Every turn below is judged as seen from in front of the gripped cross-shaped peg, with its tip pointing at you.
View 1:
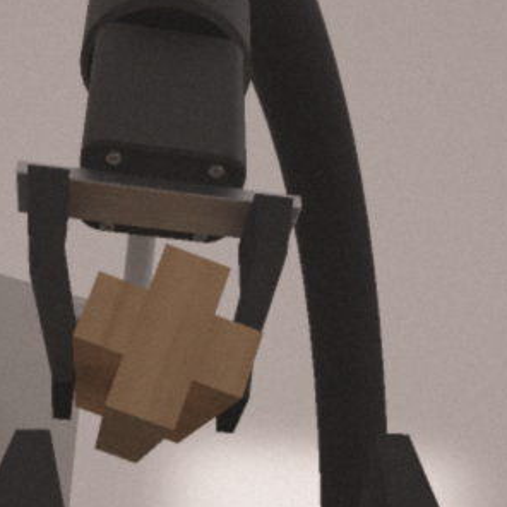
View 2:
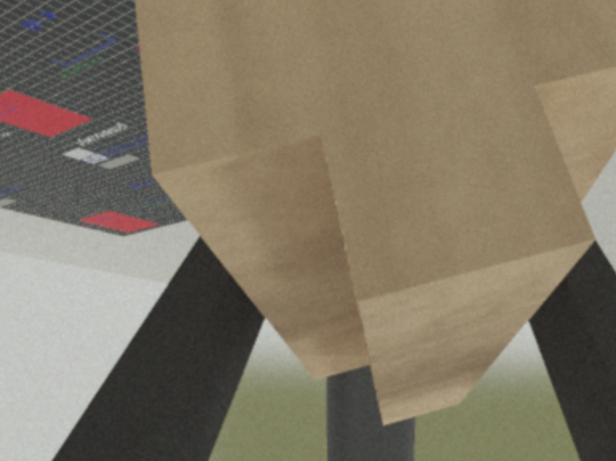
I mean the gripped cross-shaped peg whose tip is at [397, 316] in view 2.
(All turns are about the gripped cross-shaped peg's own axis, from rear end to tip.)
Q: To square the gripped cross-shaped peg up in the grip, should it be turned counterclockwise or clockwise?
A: counterclockwise
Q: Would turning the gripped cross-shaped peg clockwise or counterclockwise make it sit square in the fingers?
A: counterclockwise
